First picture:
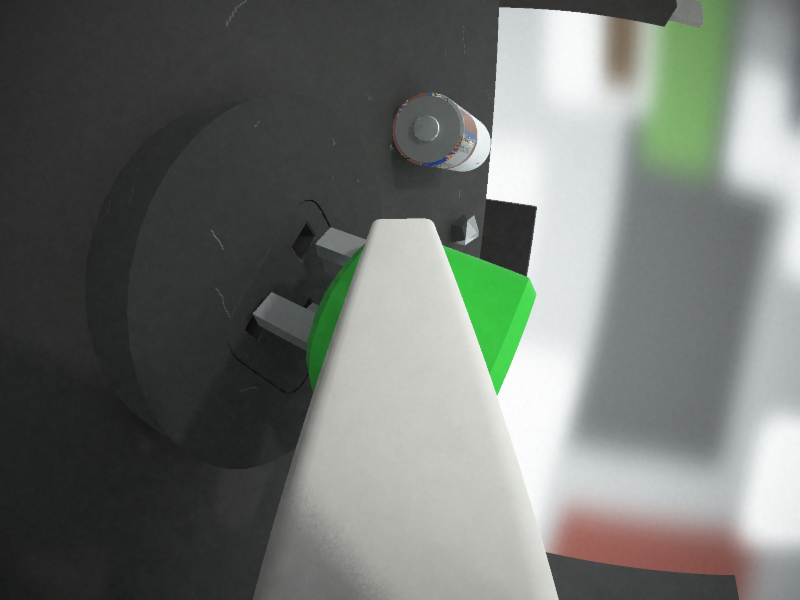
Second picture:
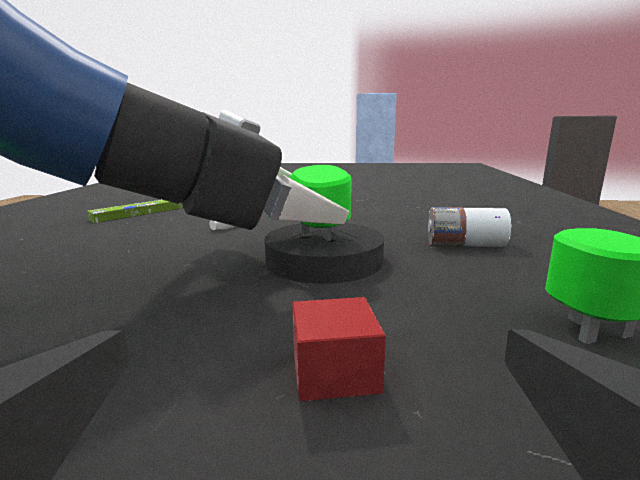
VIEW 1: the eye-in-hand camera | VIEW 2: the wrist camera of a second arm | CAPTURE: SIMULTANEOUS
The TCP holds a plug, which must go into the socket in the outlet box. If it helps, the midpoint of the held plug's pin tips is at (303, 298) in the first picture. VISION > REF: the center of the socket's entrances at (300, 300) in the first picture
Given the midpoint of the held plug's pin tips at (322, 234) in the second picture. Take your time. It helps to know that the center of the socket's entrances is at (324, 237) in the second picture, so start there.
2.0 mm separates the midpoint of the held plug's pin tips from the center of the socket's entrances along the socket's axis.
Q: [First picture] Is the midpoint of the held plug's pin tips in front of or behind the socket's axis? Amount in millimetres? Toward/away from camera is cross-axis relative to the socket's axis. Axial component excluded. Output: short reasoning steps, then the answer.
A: The first picture: tip at (303, 298), socket at (300, 300)
The second picture: tip at (322, 234), socket at (324, 237)
Let g be the gap along the axis, d the offset away from the first picture's camera, and s the offset downward in the first picture
s ≈ -0.7 mm
In the first picture it looks 0.6 mm out along the axis: 0.82 g + 0.58 d = 0.6
In the second picture it looks -1.2 mm across the axis (right is positive): 0.86 d - 0.51 s = -1.2
Solving: g = 2.0 mm, d = -1.8 mm
Answer: In front, 1.8 mm

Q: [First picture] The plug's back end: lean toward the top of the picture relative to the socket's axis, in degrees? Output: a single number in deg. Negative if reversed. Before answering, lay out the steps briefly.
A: Tip at (303, 298)
30 mm back along its center line: (415, 349)
If it were straight, that would be at (420, 326)
The difference has a component of 23.8 px toward the bottom of the picture
At about 4.77 px/mm, that's 23.8 / 4.77 = 5.0 mm
Its back end leans asin(5.0 / 30) = 10° that way, so its tip points toward the top of the picture
Answer: -10

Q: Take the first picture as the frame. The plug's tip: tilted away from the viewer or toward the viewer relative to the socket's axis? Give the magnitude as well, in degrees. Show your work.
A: If it were straight, the plug would be seen about 55° from end-on
It's seen about 60° from end-on
Its back end leans 60 - 55 = 5° away from the viewer, so its tip points toward the viewer
Answer: Toward, 5 degrees

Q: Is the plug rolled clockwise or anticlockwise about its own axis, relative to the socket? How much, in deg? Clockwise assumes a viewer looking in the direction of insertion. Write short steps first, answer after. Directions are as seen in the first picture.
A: Across its tip, its midline runs from (267, 343) to (335, 260)
Matched to the socket, that would run from (270, 348) to (333, 253)
So it's rolled about 10° clockwise
Answer: Clockwise, 10 degrees
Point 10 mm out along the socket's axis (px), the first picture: (334, 309)
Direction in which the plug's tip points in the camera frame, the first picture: [-0.88, -0.36, 0.30]
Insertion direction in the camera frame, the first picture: [-0.91, -0.19, 0.36]
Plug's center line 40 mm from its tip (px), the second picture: (320, 185)
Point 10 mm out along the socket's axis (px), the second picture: (324, 225)
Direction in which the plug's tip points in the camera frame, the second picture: [0.04, 0.89, 0.46]
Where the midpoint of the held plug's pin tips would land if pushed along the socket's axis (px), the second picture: (322, 237)
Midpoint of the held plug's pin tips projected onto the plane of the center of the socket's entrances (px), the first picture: (296, 297)

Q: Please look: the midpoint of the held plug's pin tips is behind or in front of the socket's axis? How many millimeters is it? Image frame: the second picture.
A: Behind, 1.5 mm

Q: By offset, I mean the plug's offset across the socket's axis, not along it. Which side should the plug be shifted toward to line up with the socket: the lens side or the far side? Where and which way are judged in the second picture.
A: the lens side
